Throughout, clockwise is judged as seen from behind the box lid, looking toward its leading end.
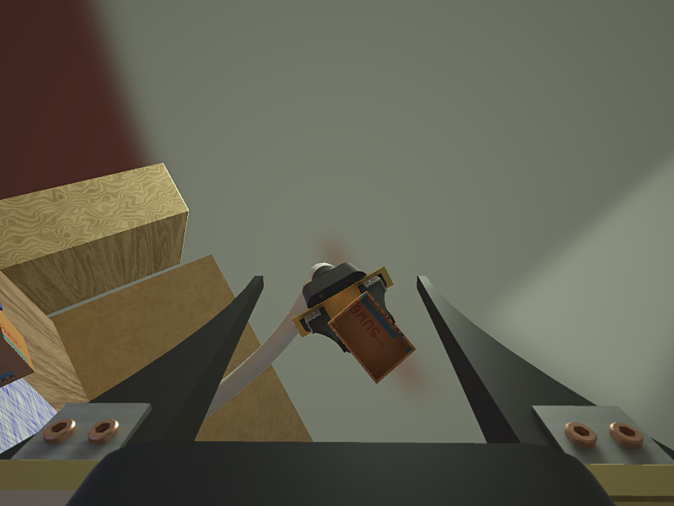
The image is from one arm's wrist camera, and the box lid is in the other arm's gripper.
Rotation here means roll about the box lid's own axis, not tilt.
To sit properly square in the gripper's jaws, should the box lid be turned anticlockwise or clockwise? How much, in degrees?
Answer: 10° anticlockwise
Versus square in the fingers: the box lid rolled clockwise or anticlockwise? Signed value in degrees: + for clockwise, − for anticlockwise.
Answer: 10
